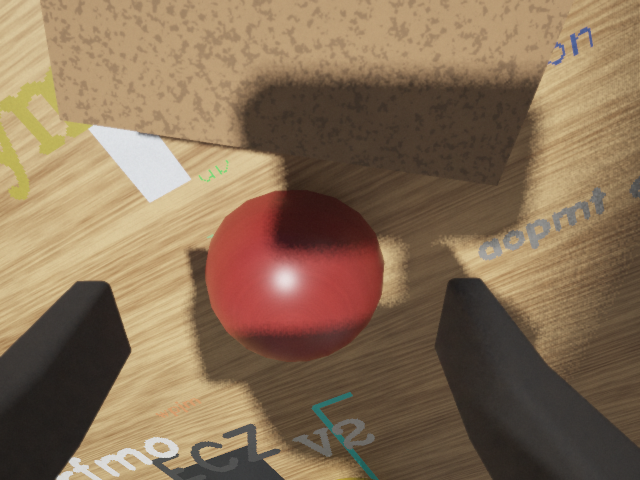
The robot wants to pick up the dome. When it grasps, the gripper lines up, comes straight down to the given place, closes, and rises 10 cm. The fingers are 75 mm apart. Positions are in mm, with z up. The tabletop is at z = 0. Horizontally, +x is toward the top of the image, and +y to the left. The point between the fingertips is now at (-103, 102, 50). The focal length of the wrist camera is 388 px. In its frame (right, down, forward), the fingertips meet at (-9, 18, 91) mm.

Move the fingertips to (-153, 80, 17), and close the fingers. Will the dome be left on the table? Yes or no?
Yes
